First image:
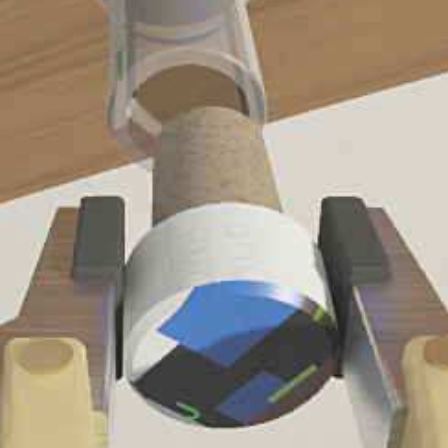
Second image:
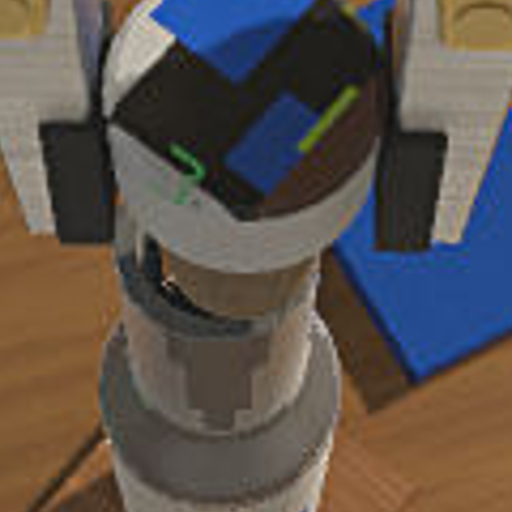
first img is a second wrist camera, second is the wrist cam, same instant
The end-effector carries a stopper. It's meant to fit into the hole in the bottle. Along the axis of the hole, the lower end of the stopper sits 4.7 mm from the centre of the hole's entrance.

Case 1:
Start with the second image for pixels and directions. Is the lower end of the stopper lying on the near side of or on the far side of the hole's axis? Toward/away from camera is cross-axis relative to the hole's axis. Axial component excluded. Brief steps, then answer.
The second image: tip at [242, 249], hole at [216, 241]
The first image: tip at [209, 153], hole at [188, 117]
Let g be the gap along the axis, d the offset away from the second image's camera, and s the offset to the right in the second image
s ≈ 2.5 mm
In the second image it looks -0.8 mm out along the axis: 0.35 g + 0.94 d - 0.02 s = -0.8
In the first image it looks 4.9 mm out along the axis: 0.55 g - 0.83 d + 0.06 s = 4.9
Solving: g = 4.8 mm, d = -2.6 mm
=> Near side

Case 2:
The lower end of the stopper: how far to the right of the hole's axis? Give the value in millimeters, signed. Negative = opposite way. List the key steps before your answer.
Tip at [242, 249], hole at [216, 241]
Gap along the axis ≈ 4.7 mm
Pushed straight in, it lands at [242, 265]
Its miss has a component of 25.3 px right
Scale that way ≈ 9.94 px/mm
Offset = 25.3 / 9.94 = 2.5 mm
=> 2.5
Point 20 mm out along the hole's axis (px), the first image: [196, 212]
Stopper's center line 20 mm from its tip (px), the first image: [221, 255]
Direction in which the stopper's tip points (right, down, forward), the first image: [-0.02, -0.67, 0.75]
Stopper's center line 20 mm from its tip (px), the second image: [244, 168]
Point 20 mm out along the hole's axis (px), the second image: [215, 162]
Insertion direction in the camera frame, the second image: [-0.04, 0.30, 0.95]
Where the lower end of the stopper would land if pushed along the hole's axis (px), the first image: [207, 133]

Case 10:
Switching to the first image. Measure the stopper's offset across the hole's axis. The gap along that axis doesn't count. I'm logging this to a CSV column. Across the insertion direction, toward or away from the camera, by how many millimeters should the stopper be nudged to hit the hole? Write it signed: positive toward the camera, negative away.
2.8

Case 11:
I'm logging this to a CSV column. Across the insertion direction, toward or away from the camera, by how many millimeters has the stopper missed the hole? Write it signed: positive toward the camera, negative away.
-2.8

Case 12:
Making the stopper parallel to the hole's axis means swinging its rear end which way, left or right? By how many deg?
0 degrees
